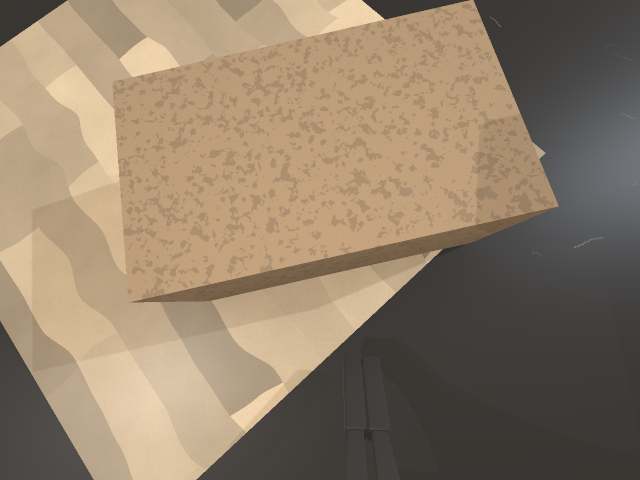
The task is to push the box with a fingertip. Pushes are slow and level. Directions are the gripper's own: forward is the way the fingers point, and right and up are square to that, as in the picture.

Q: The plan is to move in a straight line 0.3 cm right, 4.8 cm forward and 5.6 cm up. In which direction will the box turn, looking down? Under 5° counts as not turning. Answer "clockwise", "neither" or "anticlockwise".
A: anticlockwise
